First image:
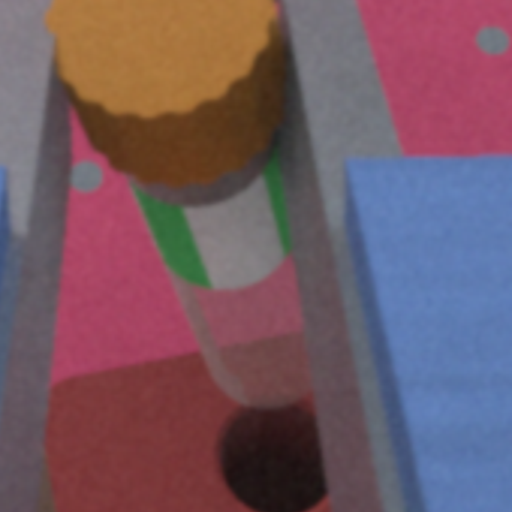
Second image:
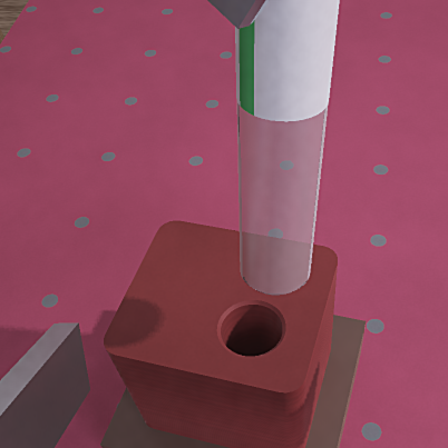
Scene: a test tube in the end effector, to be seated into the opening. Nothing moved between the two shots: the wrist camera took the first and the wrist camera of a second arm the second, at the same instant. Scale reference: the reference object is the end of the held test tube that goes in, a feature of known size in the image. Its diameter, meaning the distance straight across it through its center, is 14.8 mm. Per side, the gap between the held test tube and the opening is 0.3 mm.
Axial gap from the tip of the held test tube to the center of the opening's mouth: 22.6 mm
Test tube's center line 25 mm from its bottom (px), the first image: (242, 272)
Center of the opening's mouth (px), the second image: (251, 327)
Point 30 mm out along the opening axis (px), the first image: (290, 383)
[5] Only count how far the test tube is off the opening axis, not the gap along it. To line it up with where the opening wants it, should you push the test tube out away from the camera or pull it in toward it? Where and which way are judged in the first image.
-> Pull in
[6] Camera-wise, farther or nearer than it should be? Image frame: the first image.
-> Farther
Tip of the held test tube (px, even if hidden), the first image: (267, 351)
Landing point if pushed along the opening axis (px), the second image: (278, 330)
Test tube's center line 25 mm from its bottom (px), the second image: (279, 171)
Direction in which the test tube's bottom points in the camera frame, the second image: [-0.02, 0.65, 0.76]
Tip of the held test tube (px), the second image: (275, 272)
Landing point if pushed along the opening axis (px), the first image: (261, 408)
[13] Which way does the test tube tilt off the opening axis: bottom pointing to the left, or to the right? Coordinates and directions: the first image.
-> Right
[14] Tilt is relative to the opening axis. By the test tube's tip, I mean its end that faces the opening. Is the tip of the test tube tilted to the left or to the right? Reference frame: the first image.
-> The tip is tilted to the right.
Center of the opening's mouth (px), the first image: (278, 457)
